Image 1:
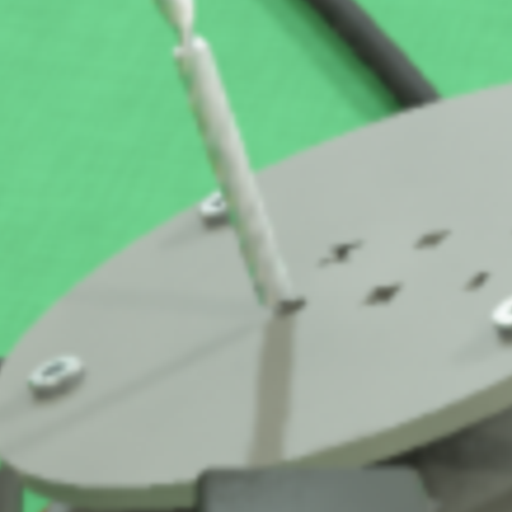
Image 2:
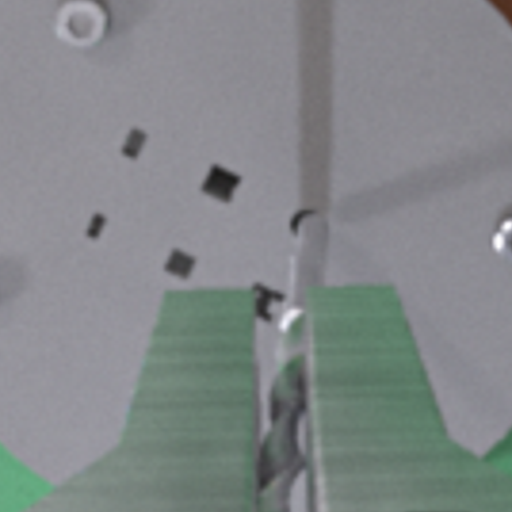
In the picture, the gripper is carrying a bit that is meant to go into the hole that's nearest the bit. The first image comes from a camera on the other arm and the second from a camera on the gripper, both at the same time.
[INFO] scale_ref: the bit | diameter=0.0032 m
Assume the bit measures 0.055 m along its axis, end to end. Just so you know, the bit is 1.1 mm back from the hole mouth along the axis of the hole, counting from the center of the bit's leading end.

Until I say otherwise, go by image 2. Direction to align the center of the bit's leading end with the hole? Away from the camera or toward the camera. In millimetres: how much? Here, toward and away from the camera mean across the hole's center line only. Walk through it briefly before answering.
Image 2: leading end at [314, 226], hole at [306, 225]
Image 1: leading end at [276, 301], hole at [289, 308]
Let g be the gap along the axis, d the offset away from image 2's camera, and s the offset to the right in image 2
s ≈ 0.8 mm
In image 2 it looks 0.2 mm out along the axis: 0.34 g + 0.94 d - 0.01 s = 0.2
In image 1 it looks 1.0 mm out along the axis: 0.94 g + 0.34 d + 0.05 s = 1.0
Solving: g = 1.1 mm, d = -0.2 mm
Answer: Away, 0.2 mm
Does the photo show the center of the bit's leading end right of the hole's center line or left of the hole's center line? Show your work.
Leading end at [314, 226], hole at [306, 225]
Gap along the axis ≈ 1.1 mm
Pushed straight in, it lands at [314, 223]
Its miss has a component of 7.5 px right
Scale that way ≈ 9.54 px/mm
Offset = 7.5 / 9.54 = 0.8 mm
Answer: Right
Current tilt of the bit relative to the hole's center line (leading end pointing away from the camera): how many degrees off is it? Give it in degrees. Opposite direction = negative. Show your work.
If it were straight, the bit would be seen about 20° from end-on
It's seen about 20° from end-on
Its tail end leans 20 - 20 = 0°
Answer: 0
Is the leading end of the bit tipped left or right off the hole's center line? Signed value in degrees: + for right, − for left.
3
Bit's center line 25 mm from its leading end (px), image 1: [187, 43]
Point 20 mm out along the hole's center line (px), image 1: [207, 107]
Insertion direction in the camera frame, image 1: [0.37, 0.81, 0.46]
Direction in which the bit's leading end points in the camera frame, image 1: [0.32, 0.82, 0.47]
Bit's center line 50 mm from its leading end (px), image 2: [276, 507]
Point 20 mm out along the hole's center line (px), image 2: [307, 302]
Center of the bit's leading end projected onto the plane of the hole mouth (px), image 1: [281, 311]
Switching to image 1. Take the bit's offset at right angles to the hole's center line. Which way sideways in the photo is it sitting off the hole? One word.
left
